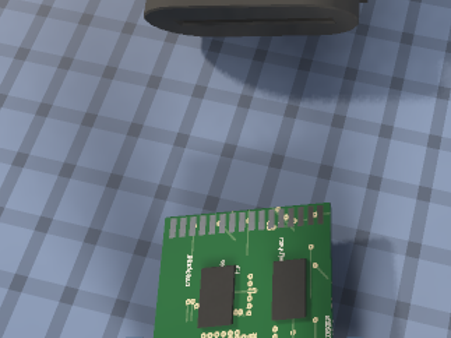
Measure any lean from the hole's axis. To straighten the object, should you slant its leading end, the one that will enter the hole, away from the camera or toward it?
toward

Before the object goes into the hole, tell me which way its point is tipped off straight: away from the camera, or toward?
Away

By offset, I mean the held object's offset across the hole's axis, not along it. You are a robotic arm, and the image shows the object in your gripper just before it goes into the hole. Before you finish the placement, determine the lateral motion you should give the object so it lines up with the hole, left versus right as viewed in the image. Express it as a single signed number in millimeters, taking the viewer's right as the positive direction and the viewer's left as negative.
-2.5 mm

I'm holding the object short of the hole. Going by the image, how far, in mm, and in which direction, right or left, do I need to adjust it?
2.5 mm, left

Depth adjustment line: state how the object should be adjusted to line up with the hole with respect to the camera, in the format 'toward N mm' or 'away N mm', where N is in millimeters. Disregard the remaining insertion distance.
toward 1.7 mm

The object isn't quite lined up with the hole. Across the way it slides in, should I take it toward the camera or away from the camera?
toward

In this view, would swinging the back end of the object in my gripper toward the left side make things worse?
No
